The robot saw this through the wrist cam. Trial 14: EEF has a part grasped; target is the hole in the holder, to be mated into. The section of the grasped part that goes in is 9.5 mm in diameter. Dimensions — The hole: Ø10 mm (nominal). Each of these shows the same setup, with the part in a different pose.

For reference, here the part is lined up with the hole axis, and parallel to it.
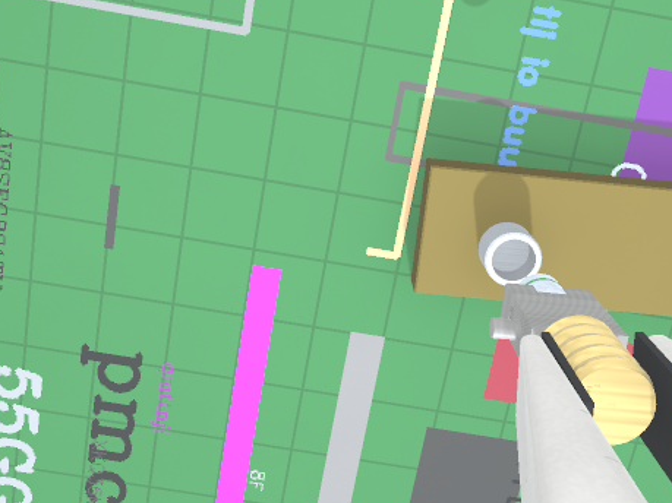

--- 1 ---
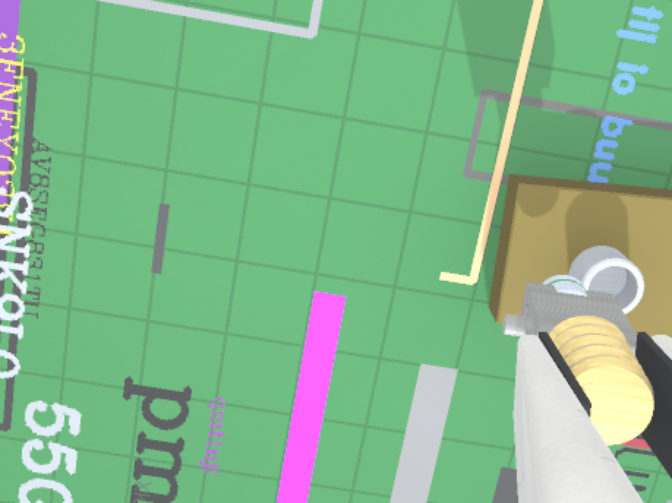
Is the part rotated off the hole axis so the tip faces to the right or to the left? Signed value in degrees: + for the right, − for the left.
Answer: 8
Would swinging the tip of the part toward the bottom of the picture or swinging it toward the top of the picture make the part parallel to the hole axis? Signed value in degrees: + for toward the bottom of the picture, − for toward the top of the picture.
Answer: 0
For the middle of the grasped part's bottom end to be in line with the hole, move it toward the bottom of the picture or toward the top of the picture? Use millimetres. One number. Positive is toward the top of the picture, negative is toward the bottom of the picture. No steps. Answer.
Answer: 0.1

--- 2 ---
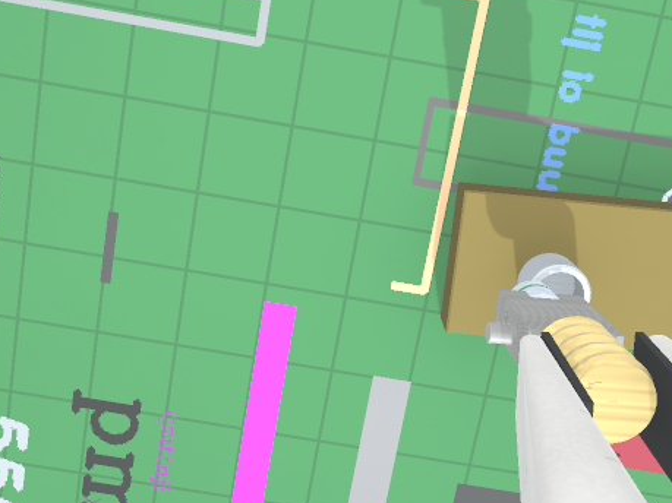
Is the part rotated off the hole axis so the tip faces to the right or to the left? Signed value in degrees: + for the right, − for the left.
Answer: -2
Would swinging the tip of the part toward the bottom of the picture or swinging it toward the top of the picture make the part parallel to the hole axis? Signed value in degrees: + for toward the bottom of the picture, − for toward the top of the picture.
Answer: 0
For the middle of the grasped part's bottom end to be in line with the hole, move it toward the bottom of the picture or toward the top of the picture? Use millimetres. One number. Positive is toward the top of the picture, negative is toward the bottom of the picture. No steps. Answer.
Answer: 0.7

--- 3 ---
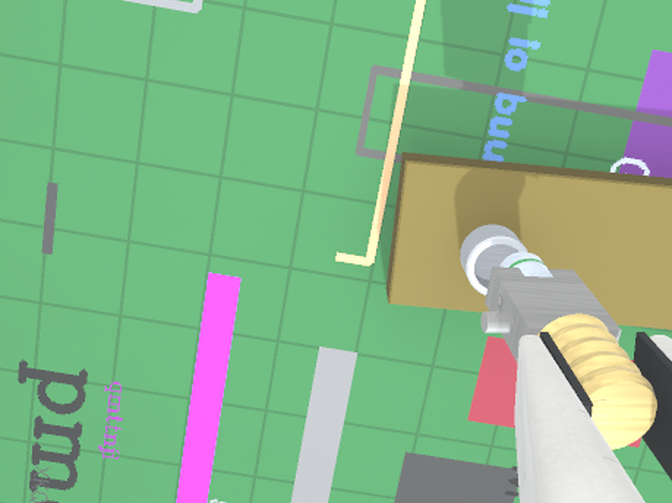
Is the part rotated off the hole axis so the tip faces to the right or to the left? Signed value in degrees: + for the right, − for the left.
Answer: -7
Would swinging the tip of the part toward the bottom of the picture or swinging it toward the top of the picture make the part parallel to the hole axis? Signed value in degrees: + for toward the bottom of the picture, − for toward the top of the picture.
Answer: 10
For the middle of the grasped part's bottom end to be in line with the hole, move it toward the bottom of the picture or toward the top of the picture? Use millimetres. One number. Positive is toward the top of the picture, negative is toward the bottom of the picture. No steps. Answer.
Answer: 0.0
